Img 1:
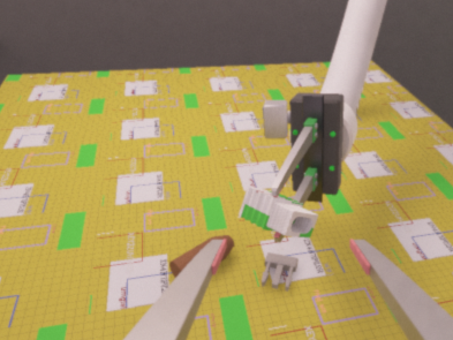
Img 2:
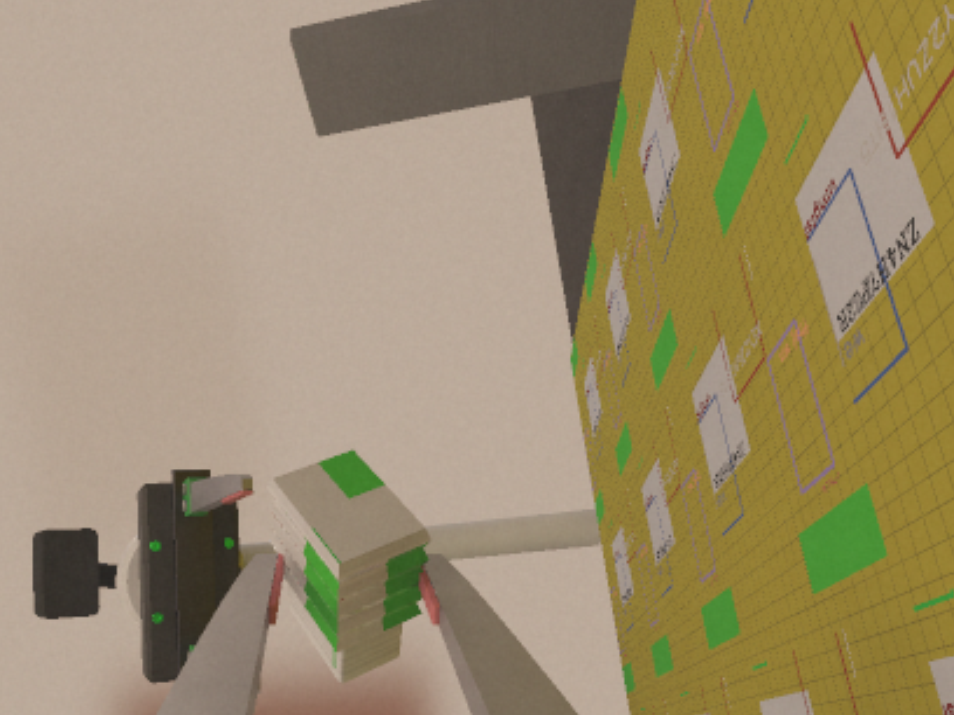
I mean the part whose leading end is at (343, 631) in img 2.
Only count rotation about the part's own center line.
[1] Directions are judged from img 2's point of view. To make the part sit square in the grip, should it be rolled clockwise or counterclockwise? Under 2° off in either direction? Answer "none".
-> clockwise
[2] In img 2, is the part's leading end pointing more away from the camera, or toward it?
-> away
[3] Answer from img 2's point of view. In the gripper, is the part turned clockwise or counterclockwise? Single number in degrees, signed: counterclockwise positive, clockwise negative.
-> +29
